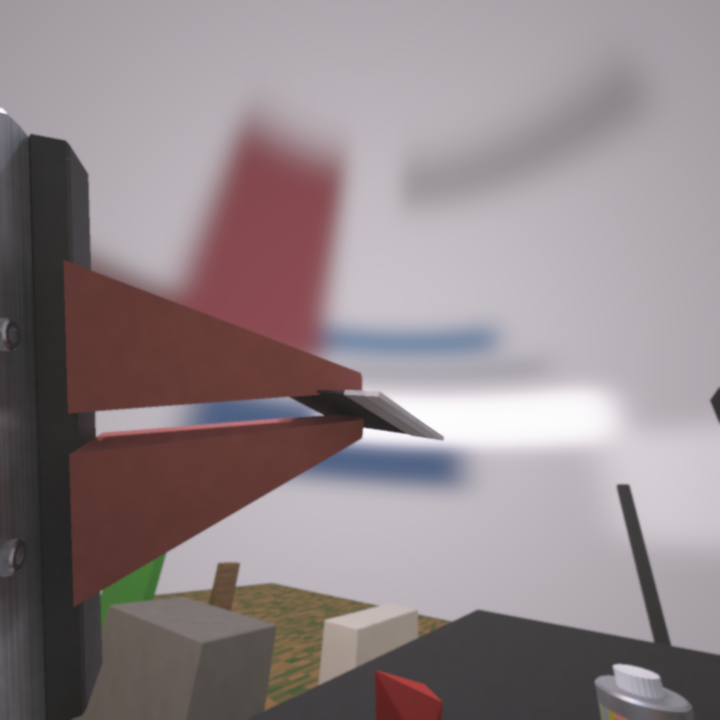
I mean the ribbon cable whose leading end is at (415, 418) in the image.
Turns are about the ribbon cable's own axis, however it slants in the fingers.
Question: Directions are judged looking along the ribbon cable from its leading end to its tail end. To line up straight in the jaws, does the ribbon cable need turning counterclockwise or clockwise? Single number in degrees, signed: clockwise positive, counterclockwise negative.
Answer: -29

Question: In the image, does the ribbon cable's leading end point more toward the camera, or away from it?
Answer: toward
